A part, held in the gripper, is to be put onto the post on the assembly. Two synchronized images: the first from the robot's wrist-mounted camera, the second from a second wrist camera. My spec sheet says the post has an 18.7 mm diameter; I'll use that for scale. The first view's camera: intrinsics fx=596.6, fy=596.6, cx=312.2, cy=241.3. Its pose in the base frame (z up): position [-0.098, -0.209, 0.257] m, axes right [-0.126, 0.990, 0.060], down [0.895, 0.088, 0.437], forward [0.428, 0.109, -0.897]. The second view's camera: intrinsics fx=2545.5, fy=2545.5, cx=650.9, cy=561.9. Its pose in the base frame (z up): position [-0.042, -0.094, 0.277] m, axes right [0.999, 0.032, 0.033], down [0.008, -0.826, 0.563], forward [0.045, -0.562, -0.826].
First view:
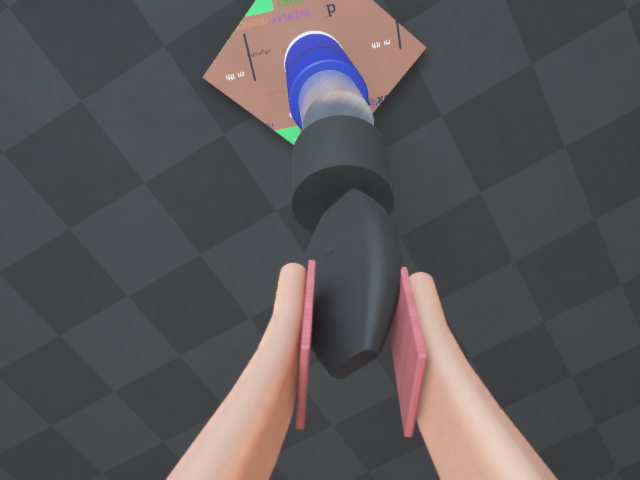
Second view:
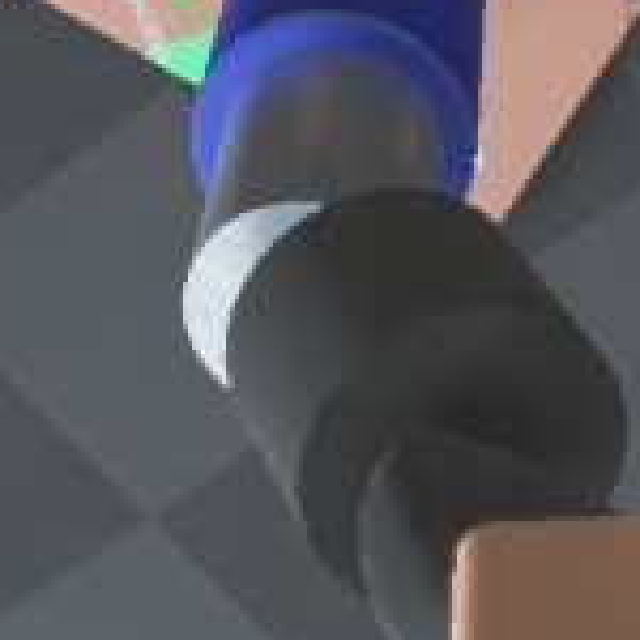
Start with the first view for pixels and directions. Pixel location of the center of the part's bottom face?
[339, 153]

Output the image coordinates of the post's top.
[338, 126]

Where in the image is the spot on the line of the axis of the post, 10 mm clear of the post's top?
[342, 137]

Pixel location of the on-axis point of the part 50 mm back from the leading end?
[349, 308]

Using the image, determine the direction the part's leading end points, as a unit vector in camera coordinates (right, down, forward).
[-0.01, -0.72, 0.69]

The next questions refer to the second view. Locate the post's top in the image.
[307, 312]

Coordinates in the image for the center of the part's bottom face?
[381, 333]

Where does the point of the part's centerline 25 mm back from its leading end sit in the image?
[492, 504]

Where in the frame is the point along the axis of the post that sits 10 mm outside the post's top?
[296, 378]

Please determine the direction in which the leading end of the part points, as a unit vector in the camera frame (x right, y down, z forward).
[-0.38, -0.53, 0.76]

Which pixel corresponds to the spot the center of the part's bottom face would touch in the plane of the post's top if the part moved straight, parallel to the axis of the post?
[384, 306]

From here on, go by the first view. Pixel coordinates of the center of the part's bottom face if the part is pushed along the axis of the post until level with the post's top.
[337, 148]

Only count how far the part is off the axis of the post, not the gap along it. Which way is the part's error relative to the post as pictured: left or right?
Left

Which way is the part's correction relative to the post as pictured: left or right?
Right

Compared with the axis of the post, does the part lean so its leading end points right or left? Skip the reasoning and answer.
right

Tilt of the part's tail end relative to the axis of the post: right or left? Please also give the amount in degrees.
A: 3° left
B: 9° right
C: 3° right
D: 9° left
D

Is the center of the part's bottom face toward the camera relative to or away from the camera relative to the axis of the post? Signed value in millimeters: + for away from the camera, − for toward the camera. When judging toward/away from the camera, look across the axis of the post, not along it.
5.6

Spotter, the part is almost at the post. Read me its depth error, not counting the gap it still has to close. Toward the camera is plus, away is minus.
-5.6 mm

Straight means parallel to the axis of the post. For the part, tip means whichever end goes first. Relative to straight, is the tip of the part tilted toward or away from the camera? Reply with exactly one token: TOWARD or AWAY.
TOWARD

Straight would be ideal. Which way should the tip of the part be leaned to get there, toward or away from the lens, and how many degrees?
Away from the lens, 19°

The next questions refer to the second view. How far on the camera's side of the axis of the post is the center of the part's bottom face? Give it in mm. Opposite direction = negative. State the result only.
1.5
